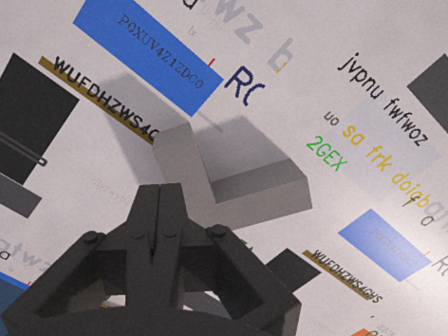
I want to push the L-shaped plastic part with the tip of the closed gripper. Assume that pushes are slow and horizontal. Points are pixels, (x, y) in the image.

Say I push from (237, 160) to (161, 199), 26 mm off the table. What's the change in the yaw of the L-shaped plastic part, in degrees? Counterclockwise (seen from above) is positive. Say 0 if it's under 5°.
36
